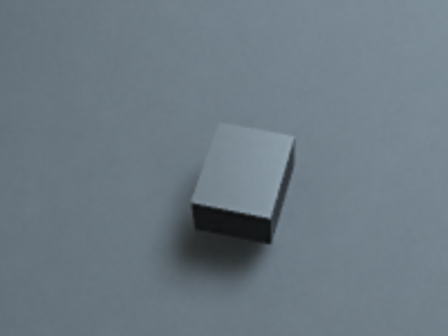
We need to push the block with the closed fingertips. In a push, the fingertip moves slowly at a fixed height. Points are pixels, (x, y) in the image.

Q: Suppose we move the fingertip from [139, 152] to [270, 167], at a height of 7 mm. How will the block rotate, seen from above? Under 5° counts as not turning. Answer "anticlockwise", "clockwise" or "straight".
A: clockwise
